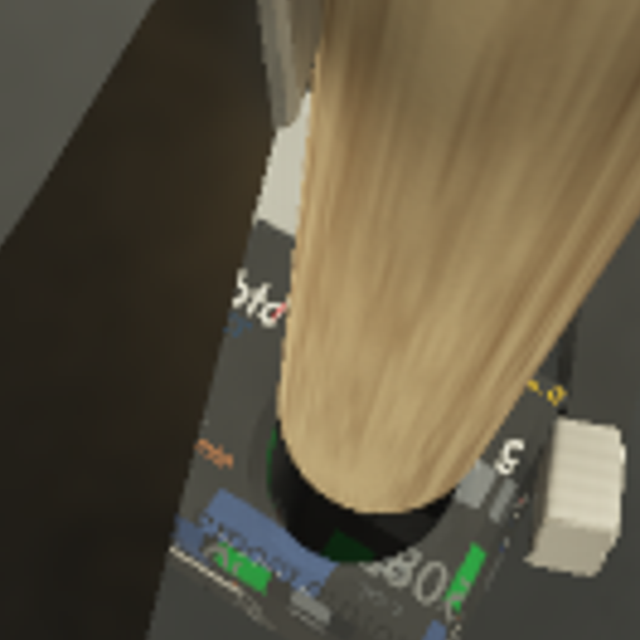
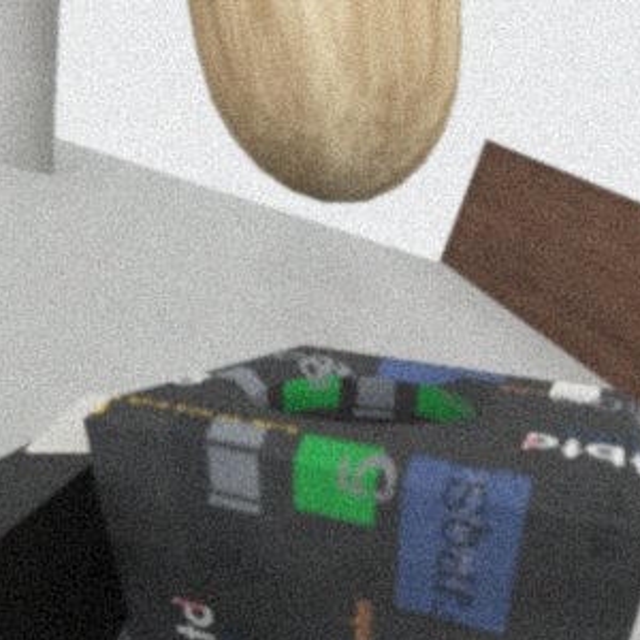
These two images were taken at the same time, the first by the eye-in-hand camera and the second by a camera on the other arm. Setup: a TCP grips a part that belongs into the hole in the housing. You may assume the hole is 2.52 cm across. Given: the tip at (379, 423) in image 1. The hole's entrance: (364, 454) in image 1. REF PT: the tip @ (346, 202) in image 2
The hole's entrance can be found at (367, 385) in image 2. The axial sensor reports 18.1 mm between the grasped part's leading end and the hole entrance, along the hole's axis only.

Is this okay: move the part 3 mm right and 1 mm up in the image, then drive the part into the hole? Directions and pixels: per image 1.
Not yet. That move goes the wrong way. Swing the part's rear end 7° left, pivoting on its tip. Move the part 3 mm left and 1 mm up in the image. Then push it straight in.

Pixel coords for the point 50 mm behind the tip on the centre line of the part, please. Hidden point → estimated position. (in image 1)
(436, 264)

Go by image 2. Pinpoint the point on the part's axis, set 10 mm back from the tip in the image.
(334, 77)

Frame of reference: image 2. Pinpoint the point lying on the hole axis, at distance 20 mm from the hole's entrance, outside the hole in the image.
(373, 181)

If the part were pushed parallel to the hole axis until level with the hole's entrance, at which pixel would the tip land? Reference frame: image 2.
(344, 381)

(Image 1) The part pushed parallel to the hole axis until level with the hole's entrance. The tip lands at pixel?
(383, 463)
